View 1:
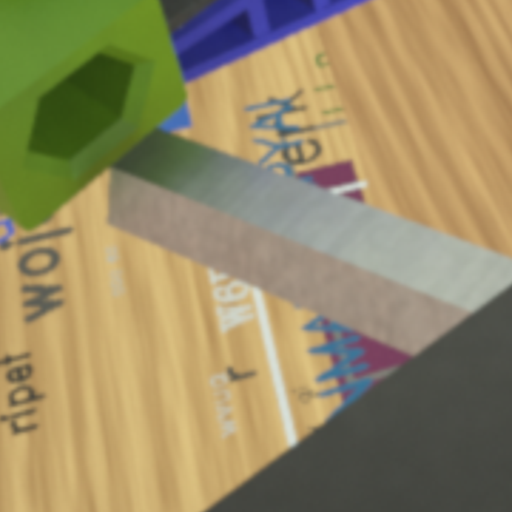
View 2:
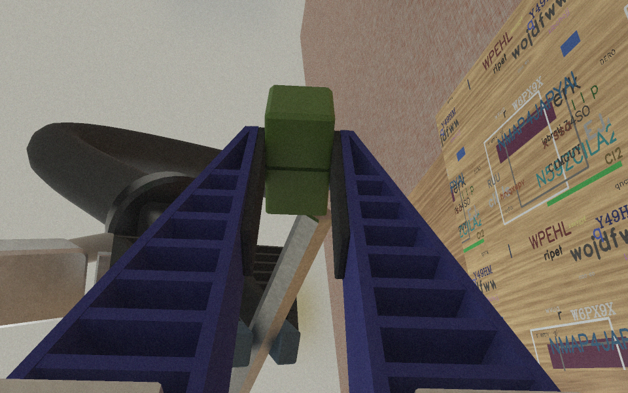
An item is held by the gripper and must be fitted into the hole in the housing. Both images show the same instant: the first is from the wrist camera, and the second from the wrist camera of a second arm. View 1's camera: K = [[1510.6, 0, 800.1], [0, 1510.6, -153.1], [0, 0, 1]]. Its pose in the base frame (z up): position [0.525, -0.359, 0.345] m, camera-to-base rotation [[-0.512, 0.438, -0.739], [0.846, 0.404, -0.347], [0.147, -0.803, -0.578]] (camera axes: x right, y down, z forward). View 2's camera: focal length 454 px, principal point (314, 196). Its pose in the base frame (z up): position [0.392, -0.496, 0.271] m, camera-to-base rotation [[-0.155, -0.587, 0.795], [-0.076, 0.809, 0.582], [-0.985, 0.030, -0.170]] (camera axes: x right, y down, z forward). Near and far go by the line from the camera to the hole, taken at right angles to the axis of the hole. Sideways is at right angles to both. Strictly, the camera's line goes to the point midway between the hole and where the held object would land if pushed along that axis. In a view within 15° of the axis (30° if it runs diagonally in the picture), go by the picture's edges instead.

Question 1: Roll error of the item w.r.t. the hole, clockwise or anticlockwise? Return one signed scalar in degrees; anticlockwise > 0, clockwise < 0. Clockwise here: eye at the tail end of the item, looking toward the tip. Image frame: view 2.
-2

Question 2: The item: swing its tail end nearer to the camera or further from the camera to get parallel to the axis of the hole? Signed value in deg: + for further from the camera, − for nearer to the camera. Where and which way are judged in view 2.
4

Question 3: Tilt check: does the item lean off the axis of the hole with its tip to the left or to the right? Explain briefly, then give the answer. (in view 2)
Tip at (318, 210)
50 mm back along its center line: (257, 342)
If it were straight, that would be at (308, 340)
The difference has a component of 50.3 px to the left
At about 3.34 px/mm, that's 50.3 / 3.34 = 15.1 mm
Its tail end leans asin(15.1 / 50) = 18° that way, so its tip points to the right
=> right

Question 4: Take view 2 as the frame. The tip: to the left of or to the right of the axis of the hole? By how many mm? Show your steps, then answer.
Tip at (318, 210), hole at (297, 194)
Gap along the axis ≈ 4.3 mm
Pushed straight in, it lands at (319, 196)
Its miss has a component of 22.3 px to the right
Scale that way ≈ 4.27 px/mm
Offset = 22.3 / 4.27 = 5.2 mm
=> 5.2 mm right
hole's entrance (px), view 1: (91, 113)
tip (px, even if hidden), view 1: (148, 180)
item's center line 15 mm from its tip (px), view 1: (287, 235)
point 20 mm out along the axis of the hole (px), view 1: (289, 251)
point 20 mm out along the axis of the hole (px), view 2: (294, 257)
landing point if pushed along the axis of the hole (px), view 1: (109, 152)

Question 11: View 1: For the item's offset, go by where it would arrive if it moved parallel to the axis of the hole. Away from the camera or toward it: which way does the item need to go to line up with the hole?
toward
